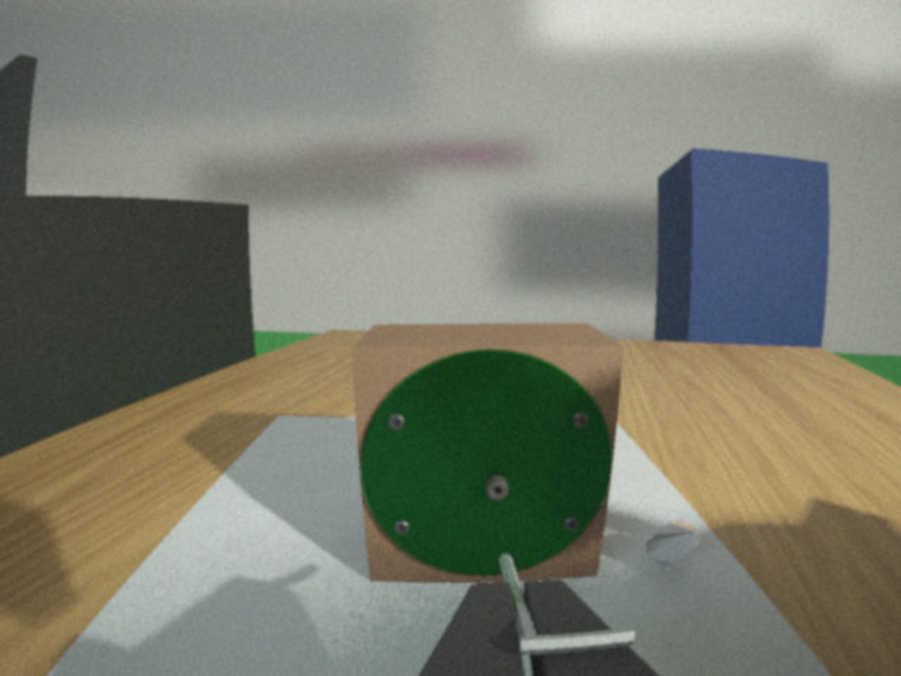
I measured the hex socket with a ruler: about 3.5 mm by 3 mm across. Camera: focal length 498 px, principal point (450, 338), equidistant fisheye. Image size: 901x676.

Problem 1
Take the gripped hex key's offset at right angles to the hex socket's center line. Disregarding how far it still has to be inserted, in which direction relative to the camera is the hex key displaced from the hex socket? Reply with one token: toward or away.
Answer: toward
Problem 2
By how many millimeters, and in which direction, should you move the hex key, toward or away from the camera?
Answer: 4 mm away from the camera
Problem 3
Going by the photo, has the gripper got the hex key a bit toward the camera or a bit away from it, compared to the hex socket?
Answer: A bit toward the camera, 4 mm.
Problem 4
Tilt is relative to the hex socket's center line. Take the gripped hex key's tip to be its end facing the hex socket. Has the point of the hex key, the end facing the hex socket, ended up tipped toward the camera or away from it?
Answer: Away from it
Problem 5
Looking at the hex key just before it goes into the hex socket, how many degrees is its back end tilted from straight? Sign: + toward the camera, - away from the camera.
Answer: +18.4°
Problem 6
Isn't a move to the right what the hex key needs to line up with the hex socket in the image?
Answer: Yes
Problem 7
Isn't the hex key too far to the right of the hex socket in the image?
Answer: No
